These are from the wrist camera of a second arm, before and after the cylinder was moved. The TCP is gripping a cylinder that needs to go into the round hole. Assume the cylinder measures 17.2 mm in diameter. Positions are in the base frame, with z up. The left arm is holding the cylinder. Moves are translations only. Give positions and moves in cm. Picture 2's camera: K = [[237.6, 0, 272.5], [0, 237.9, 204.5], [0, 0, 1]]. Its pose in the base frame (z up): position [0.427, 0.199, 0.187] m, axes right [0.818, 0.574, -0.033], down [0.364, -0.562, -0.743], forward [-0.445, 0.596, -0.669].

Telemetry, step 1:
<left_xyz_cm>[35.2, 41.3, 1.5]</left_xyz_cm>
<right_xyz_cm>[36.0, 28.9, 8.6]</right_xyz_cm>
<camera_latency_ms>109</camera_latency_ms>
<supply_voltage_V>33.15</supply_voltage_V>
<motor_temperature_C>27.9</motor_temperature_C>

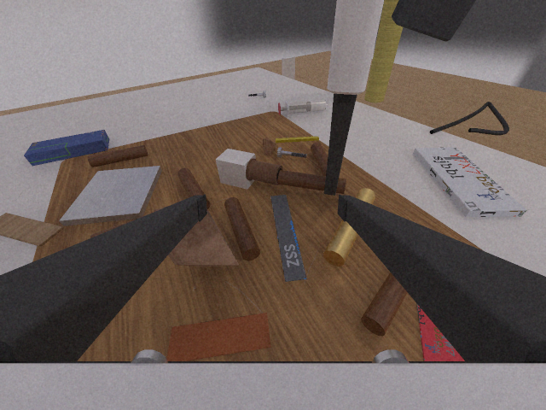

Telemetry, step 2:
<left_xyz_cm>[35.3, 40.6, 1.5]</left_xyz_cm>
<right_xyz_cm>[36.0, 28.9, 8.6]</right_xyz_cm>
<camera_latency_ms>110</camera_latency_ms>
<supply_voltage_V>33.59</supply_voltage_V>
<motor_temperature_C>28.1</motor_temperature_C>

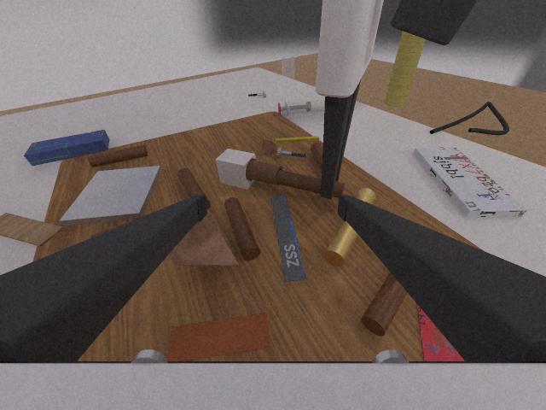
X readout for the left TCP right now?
35.3 cm
